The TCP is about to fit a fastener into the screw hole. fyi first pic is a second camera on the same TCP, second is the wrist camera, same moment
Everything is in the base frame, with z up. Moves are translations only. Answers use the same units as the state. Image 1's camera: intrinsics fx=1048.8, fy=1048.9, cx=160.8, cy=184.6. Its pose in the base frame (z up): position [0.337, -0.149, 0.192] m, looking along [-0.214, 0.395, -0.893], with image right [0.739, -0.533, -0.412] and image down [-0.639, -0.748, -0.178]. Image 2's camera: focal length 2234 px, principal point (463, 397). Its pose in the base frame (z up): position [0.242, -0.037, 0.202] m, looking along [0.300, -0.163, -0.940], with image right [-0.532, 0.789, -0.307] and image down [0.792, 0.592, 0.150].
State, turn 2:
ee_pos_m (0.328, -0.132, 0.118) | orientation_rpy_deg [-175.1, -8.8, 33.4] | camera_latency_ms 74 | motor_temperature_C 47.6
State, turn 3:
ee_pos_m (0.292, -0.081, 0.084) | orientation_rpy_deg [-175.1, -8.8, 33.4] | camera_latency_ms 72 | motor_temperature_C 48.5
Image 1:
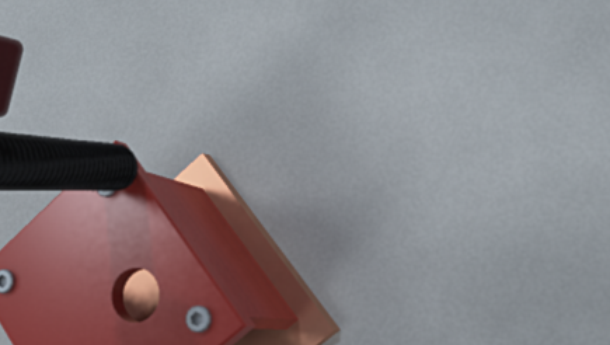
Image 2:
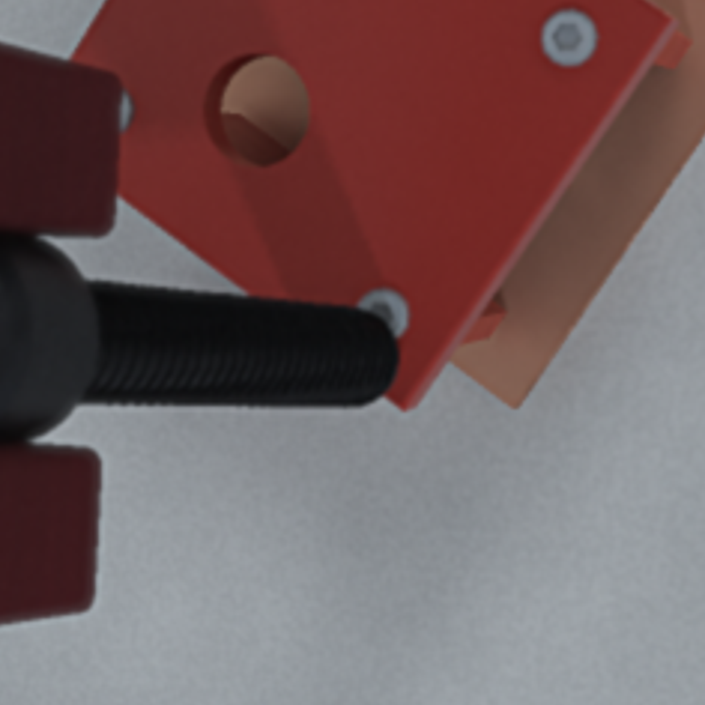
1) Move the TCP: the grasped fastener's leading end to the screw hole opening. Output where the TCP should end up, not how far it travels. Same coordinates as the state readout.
(0.281, -0.099, 0.081)
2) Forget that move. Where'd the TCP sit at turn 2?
(0.328, -0.132, 0.118)
